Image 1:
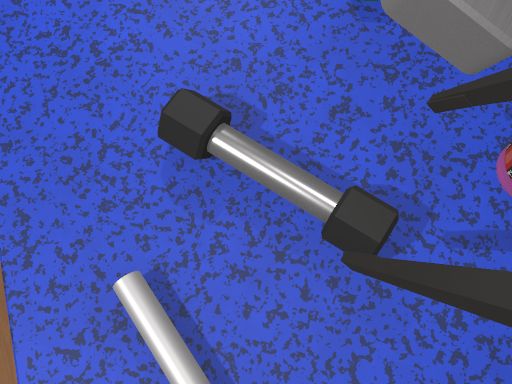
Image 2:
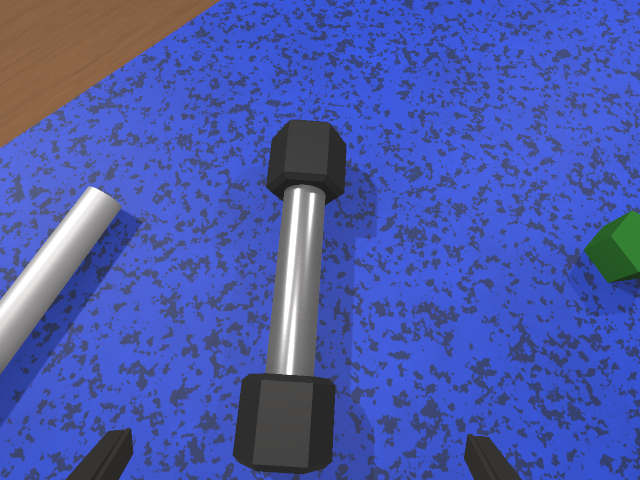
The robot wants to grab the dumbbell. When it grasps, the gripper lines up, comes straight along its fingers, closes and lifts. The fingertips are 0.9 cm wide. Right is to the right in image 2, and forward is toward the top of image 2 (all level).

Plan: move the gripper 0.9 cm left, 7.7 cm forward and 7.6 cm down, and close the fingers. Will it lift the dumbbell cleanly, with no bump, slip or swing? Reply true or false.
true

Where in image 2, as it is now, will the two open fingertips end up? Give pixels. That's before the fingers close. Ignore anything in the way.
(193, 269) and (380, 274)

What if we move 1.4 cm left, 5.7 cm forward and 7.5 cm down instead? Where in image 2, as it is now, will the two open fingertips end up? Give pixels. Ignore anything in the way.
(179, 304) and (373, 309)

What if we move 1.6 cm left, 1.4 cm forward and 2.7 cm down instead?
(123, 392) and (392, 397)

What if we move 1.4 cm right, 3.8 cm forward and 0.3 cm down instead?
(195, 317) and (487, 324)
